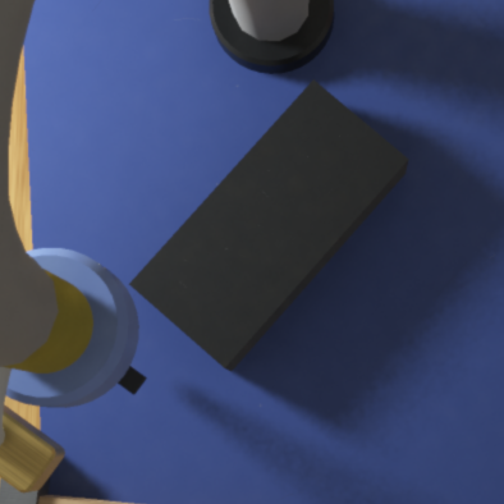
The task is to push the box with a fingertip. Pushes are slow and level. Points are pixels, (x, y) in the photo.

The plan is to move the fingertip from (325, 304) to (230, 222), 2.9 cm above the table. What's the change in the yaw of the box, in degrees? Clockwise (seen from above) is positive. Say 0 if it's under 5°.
30
